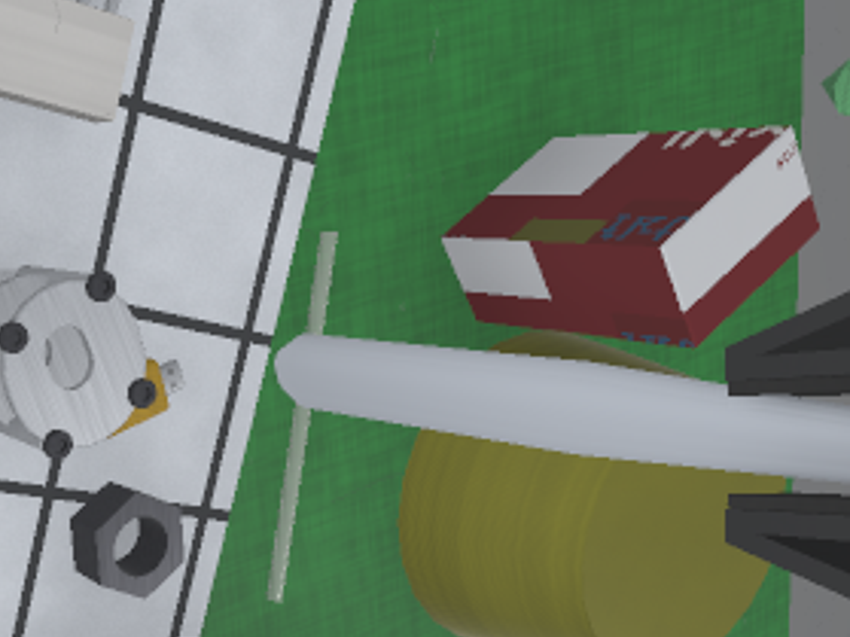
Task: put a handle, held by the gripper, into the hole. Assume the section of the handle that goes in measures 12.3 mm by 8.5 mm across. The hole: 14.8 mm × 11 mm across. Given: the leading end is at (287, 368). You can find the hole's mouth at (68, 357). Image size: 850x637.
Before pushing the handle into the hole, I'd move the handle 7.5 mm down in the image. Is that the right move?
No. Tilt the handle's back end 3° down in the image and 6° toward the camera, pivoting on its leading end. Then make that move, and guide it straight in.

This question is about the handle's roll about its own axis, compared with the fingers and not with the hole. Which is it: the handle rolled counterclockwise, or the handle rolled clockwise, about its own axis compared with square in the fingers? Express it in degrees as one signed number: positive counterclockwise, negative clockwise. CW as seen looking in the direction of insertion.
29

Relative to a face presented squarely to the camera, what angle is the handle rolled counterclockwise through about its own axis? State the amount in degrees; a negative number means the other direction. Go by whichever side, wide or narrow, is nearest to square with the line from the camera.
33
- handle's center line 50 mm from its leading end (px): (589, 409)
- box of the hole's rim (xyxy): [43, 325, 93, 390]
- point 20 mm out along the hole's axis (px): (117, 370)
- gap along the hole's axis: 68.0 mm
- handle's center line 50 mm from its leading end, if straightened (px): (558, 424)
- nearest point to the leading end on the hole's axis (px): (274, 412)
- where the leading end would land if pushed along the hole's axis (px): (78, 324)
